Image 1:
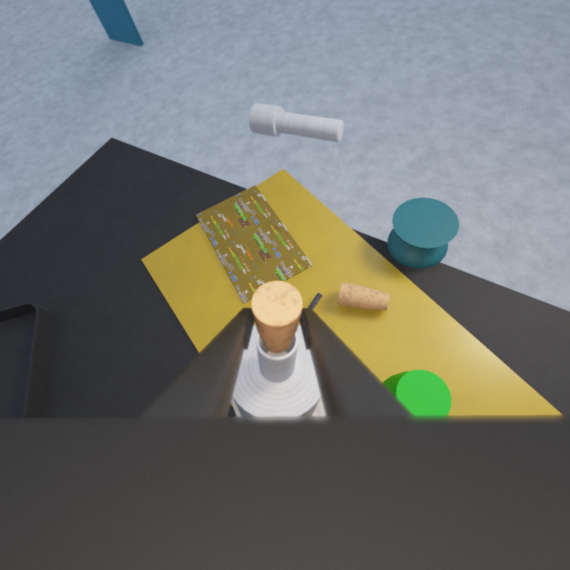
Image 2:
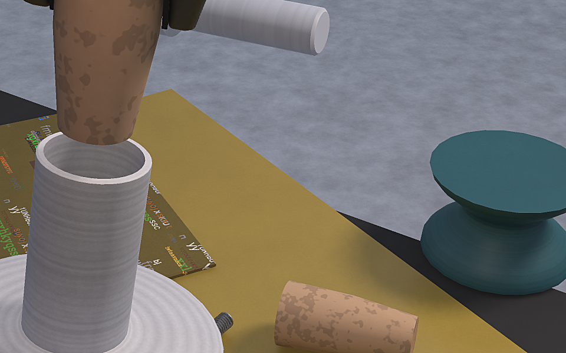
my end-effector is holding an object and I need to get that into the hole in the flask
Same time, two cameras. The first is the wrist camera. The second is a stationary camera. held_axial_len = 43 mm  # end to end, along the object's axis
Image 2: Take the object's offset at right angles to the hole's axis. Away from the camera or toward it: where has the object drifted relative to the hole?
Toward it
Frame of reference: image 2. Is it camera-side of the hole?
Yes.
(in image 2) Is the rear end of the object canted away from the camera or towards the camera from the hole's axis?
towards
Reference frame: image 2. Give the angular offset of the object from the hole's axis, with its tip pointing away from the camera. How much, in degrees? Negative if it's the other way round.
+2
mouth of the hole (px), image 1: [277, 338]
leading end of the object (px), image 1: [277, 339]
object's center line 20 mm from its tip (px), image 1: [277, 324]
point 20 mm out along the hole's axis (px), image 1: [277, 323]
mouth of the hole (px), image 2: [94, 154]
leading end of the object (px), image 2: [95, 126]
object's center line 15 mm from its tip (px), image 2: [102, 60]
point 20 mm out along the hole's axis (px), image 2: [104, 67]
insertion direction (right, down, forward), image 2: [-0.18, 0.87, 0.45]
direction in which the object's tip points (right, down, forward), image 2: [-0.18, 0.86, 0.48]
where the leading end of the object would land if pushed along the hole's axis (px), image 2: [91, 162]
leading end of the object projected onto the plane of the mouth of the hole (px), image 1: [277, 345]
